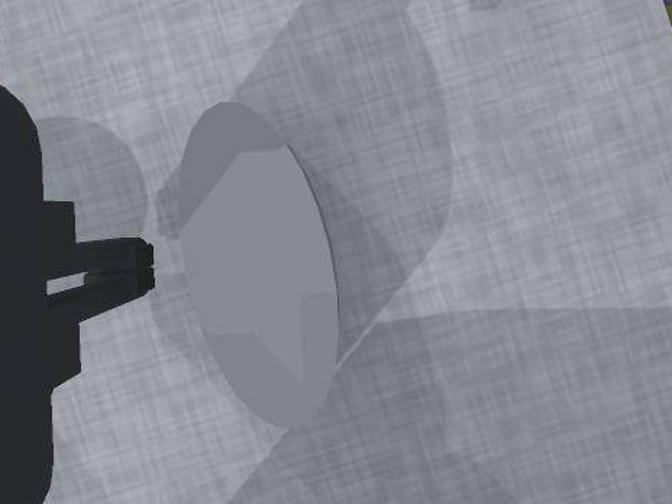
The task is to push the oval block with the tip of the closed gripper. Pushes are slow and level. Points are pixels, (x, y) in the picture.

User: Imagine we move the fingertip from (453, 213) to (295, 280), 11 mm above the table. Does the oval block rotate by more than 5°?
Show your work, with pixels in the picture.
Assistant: In the picture, it goes mostly left.
The center of mass is at (265, 260).
The push's line passes below the center of mass.
Pushing left, below the center of mass, turns it clockwise.
Answer: Yes
